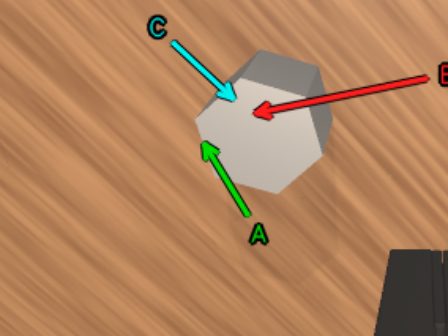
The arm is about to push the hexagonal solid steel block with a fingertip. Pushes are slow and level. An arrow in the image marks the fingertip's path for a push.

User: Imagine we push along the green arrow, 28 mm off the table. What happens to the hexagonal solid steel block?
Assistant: It slides, and turns clockwise by about 30° (seen from above).

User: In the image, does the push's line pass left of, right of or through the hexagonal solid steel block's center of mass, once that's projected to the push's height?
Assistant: Left of it

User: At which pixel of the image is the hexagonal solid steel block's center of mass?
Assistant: (268, 119)
